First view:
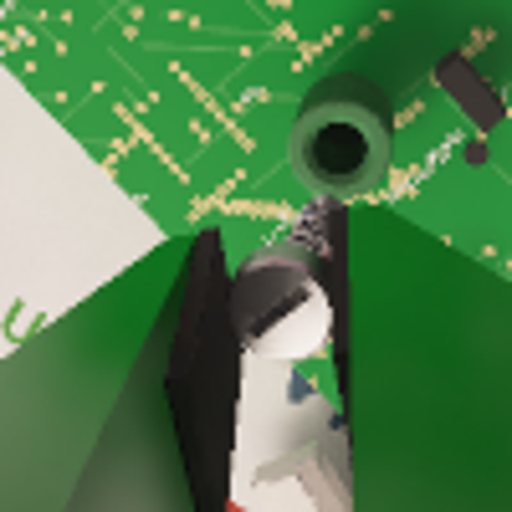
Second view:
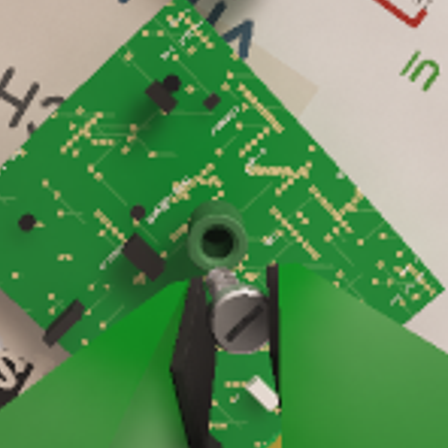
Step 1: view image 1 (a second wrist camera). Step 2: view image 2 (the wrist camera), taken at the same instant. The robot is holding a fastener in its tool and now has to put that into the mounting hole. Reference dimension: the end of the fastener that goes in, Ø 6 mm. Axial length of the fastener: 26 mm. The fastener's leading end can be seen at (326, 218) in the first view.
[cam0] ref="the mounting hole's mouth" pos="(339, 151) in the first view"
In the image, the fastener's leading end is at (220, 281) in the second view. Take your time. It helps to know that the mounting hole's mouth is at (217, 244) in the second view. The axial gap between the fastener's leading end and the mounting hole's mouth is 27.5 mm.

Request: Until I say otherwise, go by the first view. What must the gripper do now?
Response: Tilt the fastener's back end 6 deg right and 3 deg towards the camera, pivoting on its tip. Then push it straight in.
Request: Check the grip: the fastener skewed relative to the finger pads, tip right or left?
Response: right
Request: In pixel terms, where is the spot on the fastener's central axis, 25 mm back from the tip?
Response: (281, 306)
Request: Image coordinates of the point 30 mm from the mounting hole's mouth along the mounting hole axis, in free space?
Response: (325, 225)
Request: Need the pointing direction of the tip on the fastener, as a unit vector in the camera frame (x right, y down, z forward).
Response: [0.13, -0.41, 0.90]
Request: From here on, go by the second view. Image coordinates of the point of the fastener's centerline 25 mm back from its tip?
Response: (242, 321)
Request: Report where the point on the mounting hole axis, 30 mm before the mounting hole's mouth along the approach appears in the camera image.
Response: (221, 285)
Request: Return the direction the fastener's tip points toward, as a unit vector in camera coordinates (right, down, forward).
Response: [-0.25, -0.32, 0.92]
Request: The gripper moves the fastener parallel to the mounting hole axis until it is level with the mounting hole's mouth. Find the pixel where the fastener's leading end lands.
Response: (217, 245)
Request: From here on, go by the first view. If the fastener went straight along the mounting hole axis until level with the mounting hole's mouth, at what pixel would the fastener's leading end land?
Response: (339, 151)
